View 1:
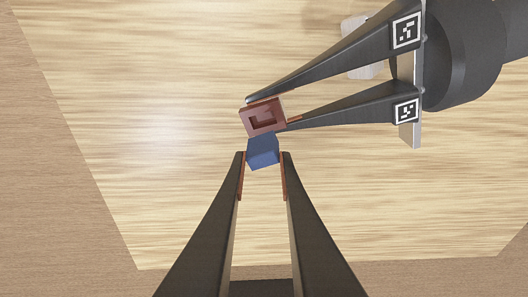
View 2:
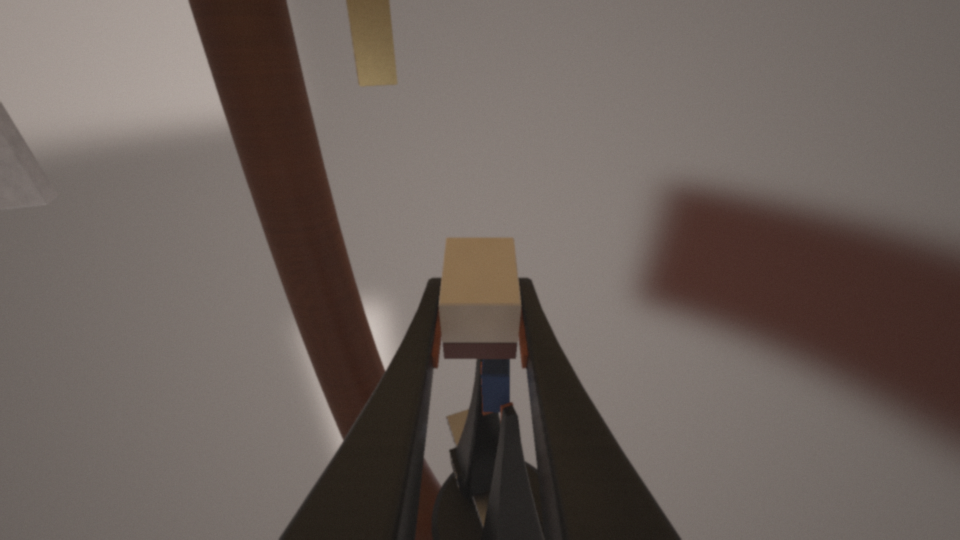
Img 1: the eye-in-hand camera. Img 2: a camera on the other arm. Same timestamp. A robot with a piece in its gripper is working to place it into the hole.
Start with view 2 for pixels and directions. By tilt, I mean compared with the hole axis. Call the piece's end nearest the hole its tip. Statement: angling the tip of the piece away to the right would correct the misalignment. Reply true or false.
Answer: true
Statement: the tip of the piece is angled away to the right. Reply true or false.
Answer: false
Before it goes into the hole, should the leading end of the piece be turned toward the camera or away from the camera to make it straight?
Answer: toward
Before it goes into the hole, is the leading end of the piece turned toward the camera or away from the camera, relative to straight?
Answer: away
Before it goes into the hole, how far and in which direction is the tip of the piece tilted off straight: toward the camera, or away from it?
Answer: 3° away from the camera
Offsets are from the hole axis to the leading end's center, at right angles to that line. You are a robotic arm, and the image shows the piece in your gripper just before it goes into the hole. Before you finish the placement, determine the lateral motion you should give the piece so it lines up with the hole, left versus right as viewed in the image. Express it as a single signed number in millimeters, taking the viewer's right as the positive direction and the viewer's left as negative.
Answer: -5.9 mm
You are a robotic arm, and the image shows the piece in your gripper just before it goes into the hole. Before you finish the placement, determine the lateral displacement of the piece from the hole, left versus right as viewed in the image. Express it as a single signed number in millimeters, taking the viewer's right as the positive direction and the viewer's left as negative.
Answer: +5.9 mm
